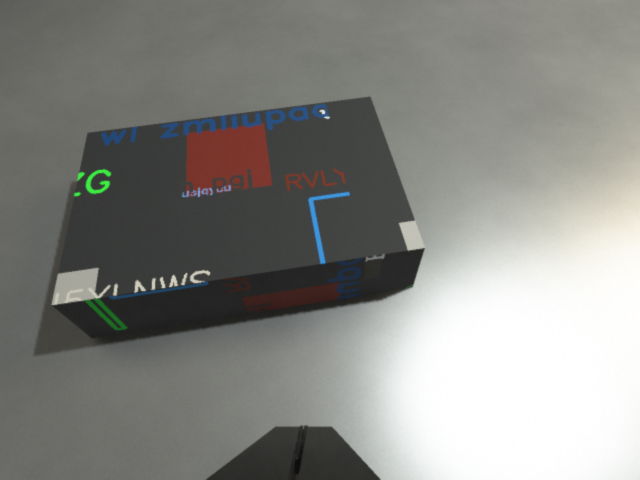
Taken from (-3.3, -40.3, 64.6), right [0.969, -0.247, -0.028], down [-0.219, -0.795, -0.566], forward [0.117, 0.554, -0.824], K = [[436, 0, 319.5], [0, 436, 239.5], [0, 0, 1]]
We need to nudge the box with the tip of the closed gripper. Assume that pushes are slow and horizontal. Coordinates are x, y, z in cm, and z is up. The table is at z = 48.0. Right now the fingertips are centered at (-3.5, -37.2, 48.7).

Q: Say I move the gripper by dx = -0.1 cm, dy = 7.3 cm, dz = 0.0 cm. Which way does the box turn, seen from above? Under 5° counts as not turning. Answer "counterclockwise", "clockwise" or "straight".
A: straight

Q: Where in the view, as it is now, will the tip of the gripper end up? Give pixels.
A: (263, 256)
